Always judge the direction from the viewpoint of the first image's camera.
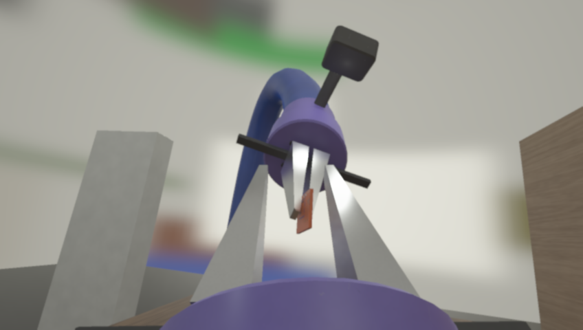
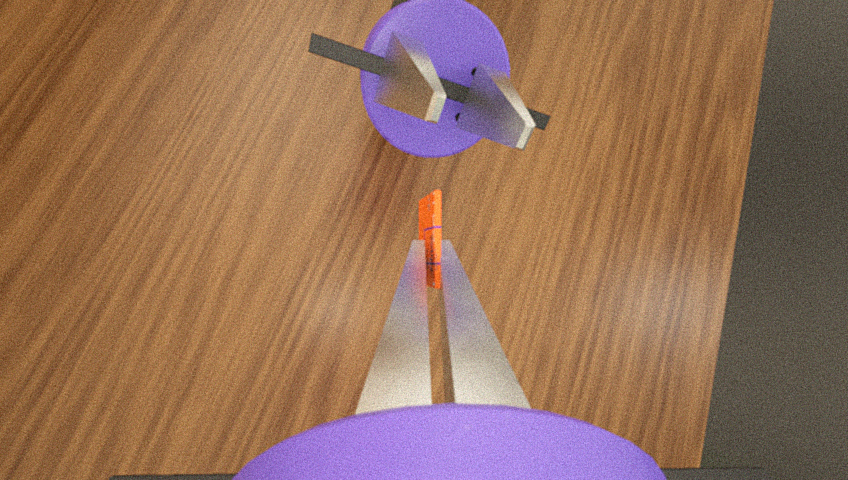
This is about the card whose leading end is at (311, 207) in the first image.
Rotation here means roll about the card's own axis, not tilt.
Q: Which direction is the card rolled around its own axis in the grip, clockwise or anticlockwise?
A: Anticlockwise
